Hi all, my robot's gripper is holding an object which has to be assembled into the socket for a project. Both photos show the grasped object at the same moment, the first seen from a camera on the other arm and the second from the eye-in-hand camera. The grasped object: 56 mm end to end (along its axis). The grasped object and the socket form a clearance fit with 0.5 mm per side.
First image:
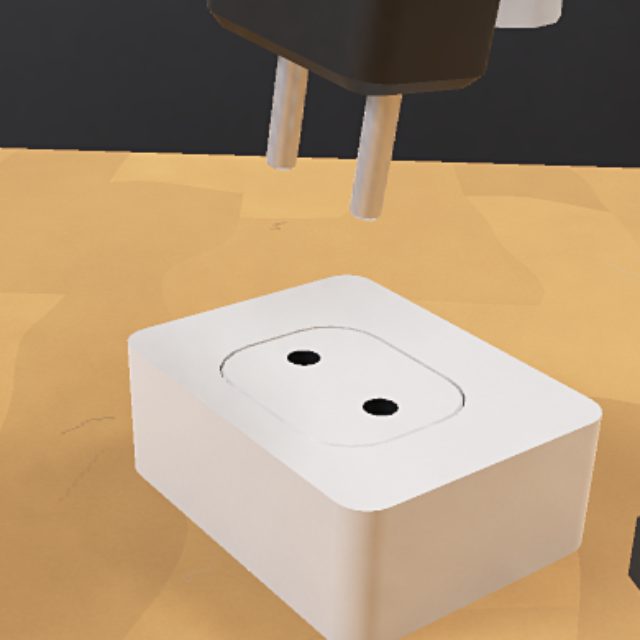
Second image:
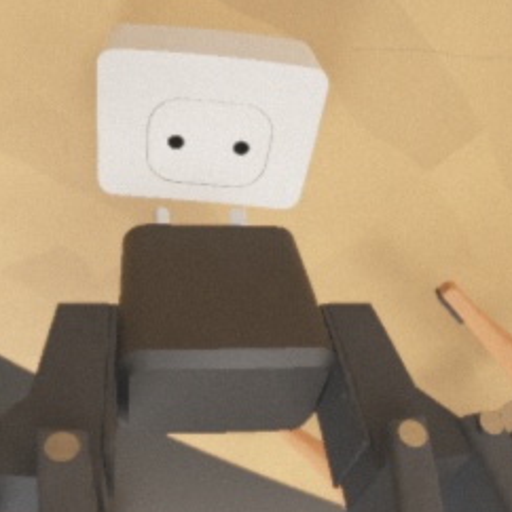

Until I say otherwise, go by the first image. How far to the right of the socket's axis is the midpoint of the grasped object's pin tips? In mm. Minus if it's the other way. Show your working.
Leading end at (321, 190), socket at (340, 381)
Gap along the axis ≈ 29.7 mm
Pushed straight in, it lands at (316, 378)
Its miss has a component of 24.1 px left
Scale that way ≈ 6.61 px/mm
Offset = 24.1 / 6.61 = 3.6 mm
=> -3.6
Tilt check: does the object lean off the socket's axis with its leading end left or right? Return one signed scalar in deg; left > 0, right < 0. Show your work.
Leading end at (321, 190)
20 mm back along its center line: (342, 45)
If it were straight, that would be at (324, 43)
The difference has a component of 17.5 px right
At about 7.64 px/mm, that's 17.5 / 7.64 = 2.3 mm
Its rear end leans asin(2.3 / 20) = 7° that way, so its leading end points left
=> 7
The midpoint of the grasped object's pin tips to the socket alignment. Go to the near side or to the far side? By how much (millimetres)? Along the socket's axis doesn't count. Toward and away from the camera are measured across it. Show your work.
The first image: leading end at (321, 190), socket at (340, 381)
The second image: leading end at (198, 213), socket at (208, 145)
Let g be the gap along the axis, d the offset away from the first image's camera, and s the offset to the right in the first image
s ≈ -3.7 mm
In the first image it looks 26.5 mm out along the axis: 0.88 g + 0.47 d + 0.01 s = 26.5
In the second image it looks 16.8 mm out along the axis: 0.51 g - 0.62 d - 0.59 s = 16.8
Solving: g = 29.7 mm, d = 0.9 mm
=> Near side, 0.9 mm
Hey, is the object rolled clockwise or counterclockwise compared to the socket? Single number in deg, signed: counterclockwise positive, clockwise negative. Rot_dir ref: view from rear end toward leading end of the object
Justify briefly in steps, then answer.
Across its leading end, its midline runs from (309, 191) to (332, 188)
Matched to the socket, that would run from (309, 191) to (333, 188)
So it's rolled about 2° counterclockwise
=> 2
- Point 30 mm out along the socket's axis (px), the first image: (347, 190)
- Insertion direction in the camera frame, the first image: [-0.04, 0.85, 0.52]
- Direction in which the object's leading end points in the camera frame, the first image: [-0.15, 0.84, 0.52]
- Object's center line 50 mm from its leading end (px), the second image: (222, 377)
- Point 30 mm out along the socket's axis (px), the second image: (211, 208)
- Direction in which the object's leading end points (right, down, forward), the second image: [0.01, -0.64, 0.77]
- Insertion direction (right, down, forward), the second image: [0.09, -0.70, 0.71]
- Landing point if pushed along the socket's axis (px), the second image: (198, 151)
